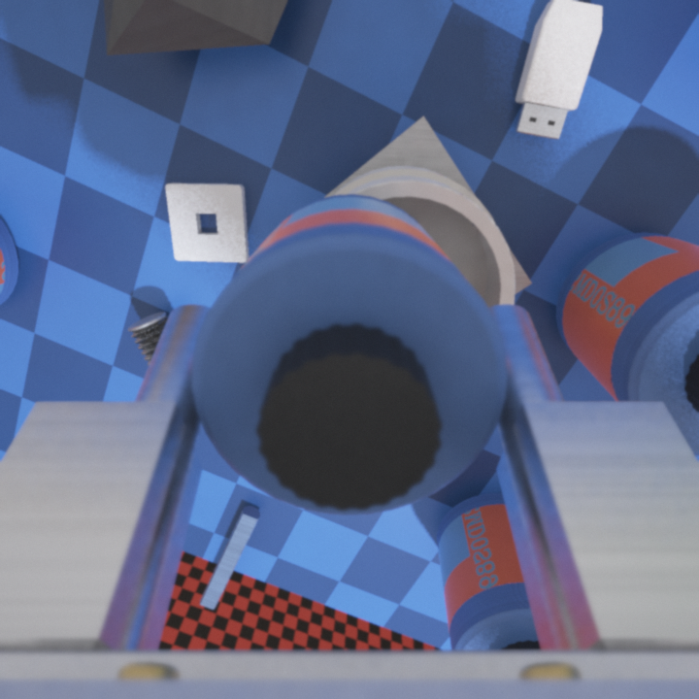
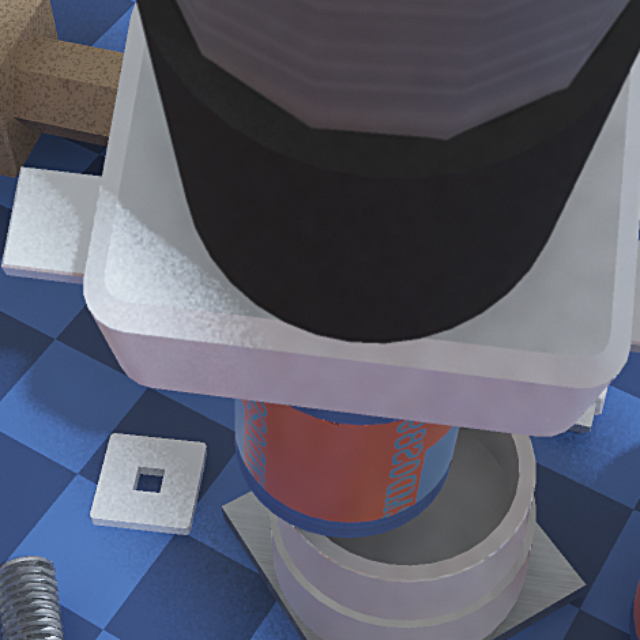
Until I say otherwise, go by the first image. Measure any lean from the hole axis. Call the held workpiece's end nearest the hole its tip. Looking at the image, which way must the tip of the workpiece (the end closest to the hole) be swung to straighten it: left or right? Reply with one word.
right

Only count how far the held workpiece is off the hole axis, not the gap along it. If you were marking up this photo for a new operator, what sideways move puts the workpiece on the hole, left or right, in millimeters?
Right, 15.6 mm

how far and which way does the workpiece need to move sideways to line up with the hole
15.6 mm right

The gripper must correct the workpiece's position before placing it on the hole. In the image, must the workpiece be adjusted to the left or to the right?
To the right

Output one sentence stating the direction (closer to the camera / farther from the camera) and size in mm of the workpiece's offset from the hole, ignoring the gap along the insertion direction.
The workpiece is 1.9 mm closer to the camera.

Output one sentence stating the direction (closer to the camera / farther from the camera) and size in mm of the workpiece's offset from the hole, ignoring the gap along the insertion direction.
The workpiece is 1.9 mm closer to the camera.

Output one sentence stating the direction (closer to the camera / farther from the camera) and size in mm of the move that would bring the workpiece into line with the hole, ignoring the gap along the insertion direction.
Move it 1.9 mm farther from the camera.
